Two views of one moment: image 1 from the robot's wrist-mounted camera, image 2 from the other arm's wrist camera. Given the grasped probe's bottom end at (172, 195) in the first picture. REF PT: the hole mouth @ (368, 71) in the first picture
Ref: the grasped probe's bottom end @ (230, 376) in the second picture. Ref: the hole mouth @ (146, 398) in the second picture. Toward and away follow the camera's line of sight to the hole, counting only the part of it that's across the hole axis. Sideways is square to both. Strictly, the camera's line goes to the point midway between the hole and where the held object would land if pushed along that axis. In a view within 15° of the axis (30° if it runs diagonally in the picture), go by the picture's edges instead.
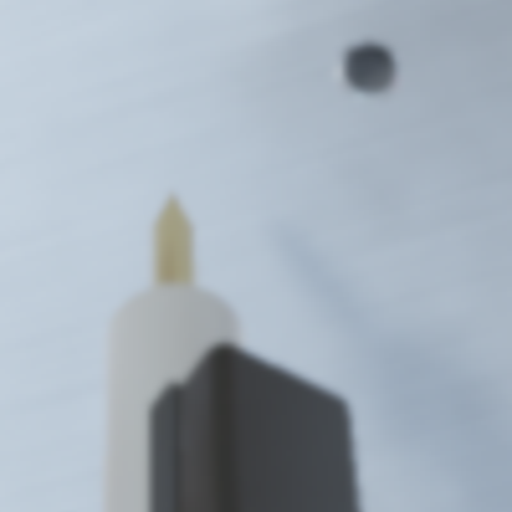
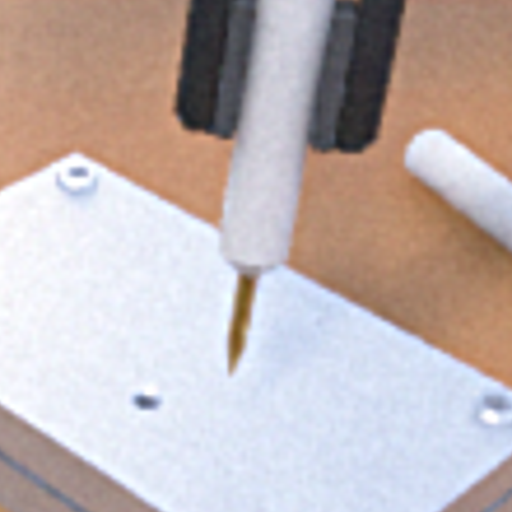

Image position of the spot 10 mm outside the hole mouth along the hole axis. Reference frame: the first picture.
(345, 133)
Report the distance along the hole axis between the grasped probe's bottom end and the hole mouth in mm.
9.9 mm
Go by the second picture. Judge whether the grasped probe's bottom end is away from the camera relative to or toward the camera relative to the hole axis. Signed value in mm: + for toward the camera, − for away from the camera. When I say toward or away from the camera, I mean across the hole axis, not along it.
6.4
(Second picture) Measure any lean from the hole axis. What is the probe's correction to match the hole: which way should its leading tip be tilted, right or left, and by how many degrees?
Right, 2 degrees
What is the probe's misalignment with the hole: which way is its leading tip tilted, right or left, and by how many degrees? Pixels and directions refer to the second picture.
Left, 2 degrees
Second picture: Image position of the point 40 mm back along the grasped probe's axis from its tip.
(292, 22)
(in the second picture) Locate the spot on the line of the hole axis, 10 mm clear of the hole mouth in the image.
(153, 332)
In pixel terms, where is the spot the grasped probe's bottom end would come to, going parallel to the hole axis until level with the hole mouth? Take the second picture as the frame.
(220, 442)
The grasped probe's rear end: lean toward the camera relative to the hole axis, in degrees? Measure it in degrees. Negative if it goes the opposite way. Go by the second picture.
-15
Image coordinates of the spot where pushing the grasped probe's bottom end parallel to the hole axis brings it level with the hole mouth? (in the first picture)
(203, 132)
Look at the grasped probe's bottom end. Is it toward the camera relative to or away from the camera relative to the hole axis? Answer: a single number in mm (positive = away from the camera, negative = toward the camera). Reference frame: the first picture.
8.2
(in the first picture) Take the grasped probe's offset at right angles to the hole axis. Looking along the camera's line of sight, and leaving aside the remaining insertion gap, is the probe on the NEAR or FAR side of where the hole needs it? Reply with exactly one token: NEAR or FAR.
FAR
